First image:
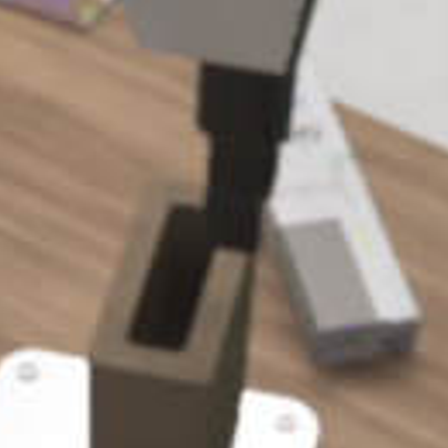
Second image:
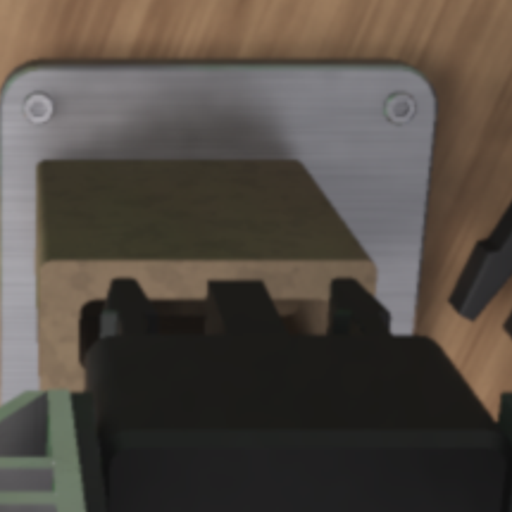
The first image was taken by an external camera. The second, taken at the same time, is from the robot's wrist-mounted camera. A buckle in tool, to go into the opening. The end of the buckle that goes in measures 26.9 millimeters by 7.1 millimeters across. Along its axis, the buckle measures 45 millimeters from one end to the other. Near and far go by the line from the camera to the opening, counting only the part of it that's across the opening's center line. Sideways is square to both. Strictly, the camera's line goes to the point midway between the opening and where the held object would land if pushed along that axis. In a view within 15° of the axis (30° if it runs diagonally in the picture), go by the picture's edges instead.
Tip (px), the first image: [247, 186]
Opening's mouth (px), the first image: [177, 275]
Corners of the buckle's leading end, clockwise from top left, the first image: [240, 121], [291, 130], [256, 256], [201, 246]
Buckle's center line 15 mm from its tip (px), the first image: [255, 100]
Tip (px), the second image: [232, 312]
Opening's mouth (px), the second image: [205, 336]
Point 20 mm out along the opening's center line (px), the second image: [226, 399]
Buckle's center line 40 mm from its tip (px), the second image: [295, 473]
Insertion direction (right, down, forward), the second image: [0.00, -0.41, 0.91]
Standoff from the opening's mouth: 19.4 mm
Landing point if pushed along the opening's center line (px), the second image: [211, 258]
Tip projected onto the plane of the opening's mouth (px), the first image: [239, 287]
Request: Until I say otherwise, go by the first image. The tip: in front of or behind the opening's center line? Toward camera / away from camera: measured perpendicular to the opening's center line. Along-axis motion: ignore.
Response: In front
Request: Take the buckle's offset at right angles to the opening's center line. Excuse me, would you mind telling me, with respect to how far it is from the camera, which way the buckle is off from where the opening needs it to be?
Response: Too near the camera
